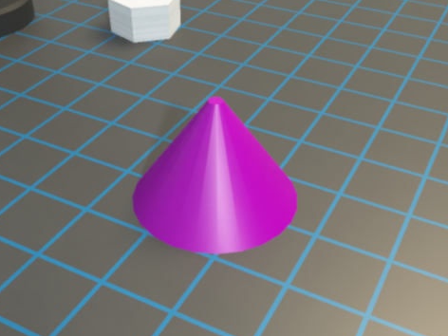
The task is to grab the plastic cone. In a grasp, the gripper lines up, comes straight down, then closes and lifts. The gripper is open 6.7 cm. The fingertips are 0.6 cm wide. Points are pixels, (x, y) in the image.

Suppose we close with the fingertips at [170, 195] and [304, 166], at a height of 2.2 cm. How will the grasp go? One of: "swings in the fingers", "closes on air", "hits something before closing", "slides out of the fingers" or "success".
slides out of the fingers
